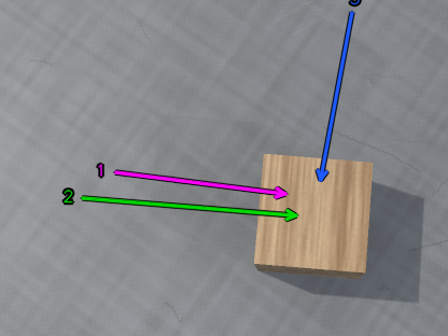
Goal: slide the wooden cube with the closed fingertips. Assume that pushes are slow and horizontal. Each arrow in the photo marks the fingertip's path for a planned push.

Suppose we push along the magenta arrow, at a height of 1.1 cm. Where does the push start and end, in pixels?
From [116, 172] to [285, 193]

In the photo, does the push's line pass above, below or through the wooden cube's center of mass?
Above it

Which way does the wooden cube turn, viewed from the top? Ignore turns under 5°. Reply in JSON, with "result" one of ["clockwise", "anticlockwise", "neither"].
{"result": "clockwise"}
